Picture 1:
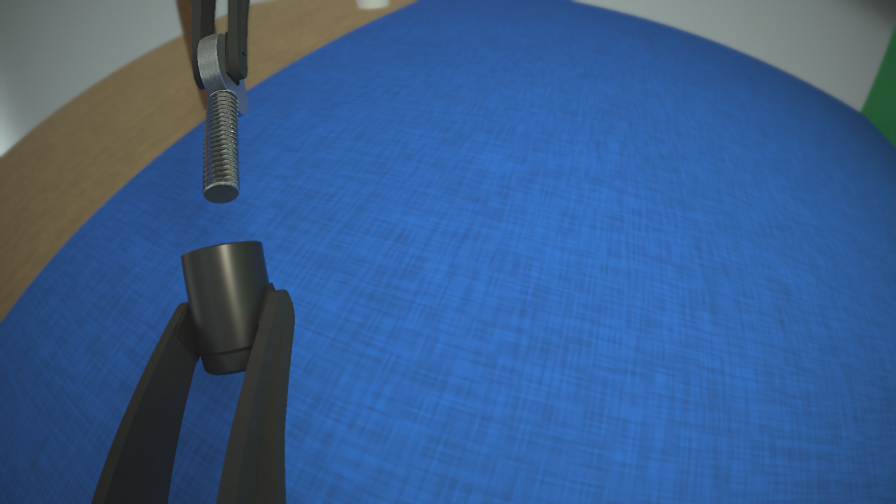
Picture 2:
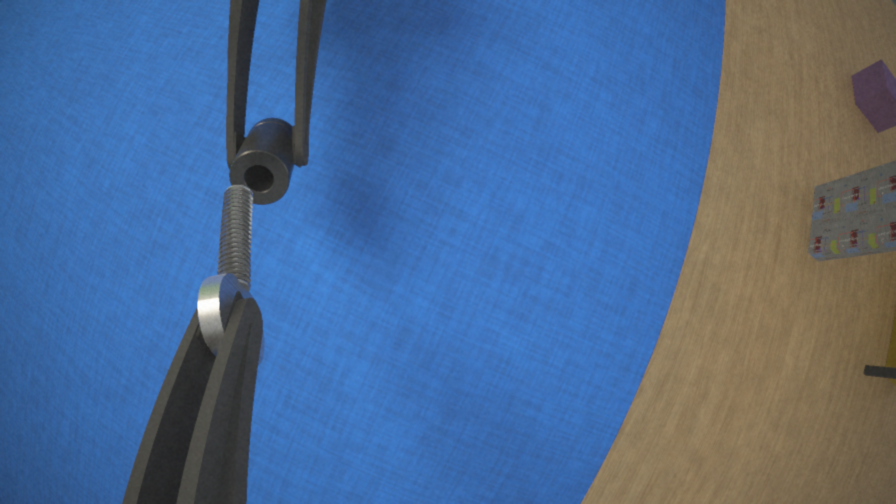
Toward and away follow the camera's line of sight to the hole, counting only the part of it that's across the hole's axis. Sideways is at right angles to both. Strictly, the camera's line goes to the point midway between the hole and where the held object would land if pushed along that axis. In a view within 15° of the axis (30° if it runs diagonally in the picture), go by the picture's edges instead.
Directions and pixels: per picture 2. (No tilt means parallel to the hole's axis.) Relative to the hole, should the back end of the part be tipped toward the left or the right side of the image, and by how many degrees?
Toward the left side, 13 degrees
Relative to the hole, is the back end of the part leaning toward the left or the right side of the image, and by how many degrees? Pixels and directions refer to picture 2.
Toward the right side, 13 degrees
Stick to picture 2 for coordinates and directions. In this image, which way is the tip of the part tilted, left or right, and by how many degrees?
Left, 13 degrees
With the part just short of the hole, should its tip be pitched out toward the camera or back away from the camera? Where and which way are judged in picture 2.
Back away from the camera
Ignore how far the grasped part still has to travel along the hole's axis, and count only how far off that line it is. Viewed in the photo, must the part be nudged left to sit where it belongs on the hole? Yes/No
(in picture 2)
No
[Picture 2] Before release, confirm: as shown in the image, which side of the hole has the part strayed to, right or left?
Left
